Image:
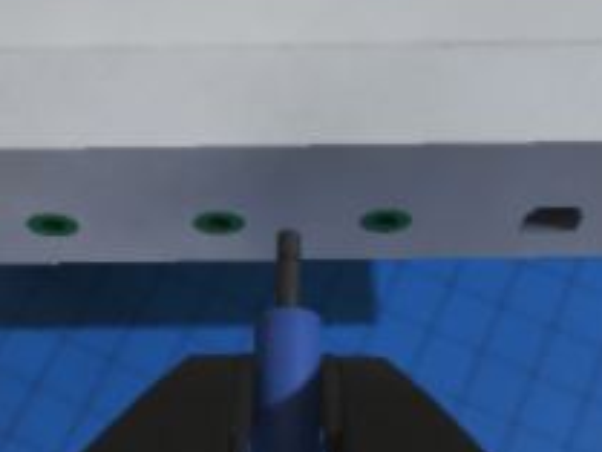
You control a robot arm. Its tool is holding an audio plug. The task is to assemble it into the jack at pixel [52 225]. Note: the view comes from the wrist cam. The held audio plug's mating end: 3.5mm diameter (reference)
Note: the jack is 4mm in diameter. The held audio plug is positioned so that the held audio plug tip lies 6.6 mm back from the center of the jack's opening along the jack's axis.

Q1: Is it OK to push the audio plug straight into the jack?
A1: No. Shift the audio plug 36 mm to the left and 14 mm away from the viewer. Then guide it straight in.
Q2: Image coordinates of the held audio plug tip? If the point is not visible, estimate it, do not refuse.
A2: (288, 232)
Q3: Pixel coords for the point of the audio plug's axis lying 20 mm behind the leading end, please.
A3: (287, 360)
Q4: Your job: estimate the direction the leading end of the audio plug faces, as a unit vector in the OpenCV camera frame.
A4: [0.02, -0.89, 0.45]
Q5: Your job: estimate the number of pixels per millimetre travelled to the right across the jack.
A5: 6.4
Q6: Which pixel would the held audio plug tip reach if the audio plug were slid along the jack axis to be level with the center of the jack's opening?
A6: (288, 192)
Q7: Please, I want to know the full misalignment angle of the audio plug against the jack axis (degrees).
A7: 2
